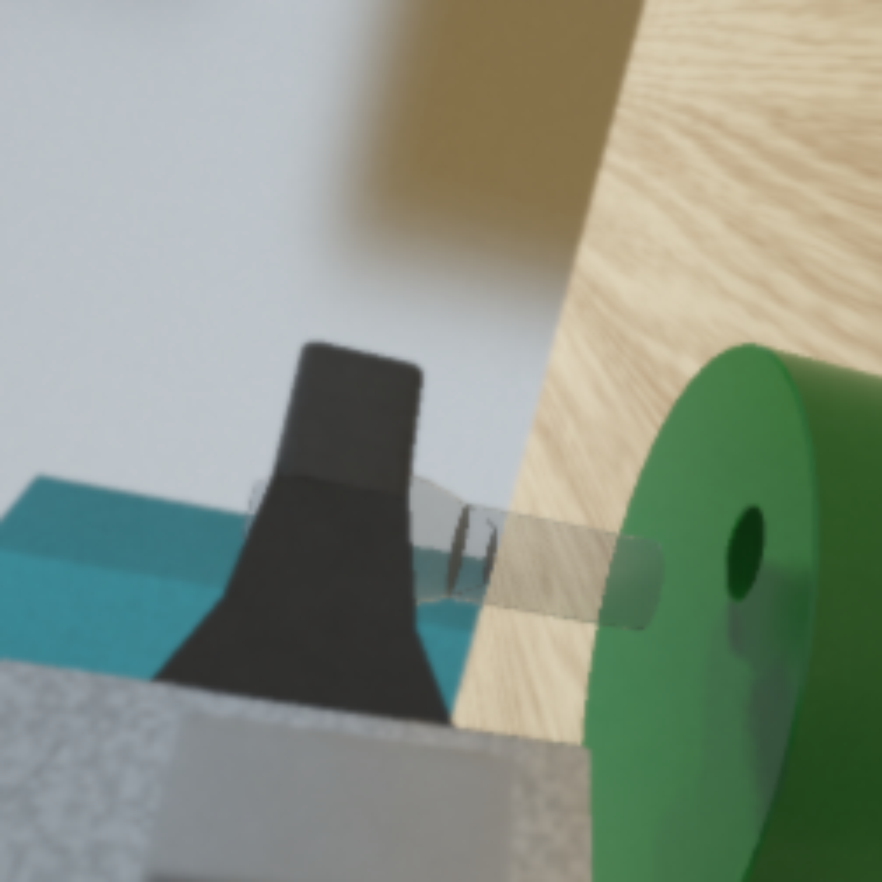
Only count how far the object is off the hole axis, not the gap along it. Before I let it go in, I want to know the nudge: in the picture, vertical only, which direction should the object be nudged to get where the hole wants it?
Up
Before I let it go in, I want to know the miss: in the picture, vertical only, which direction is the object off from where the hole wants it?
Down
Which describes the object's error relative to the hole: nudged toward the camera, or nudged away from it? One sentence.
It's nudged away from the camera.
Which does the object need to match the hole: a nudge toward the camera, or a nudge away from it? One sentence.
It needs a nudge toward the camera.
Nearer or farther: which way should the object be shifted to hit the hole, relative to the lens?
Nearer
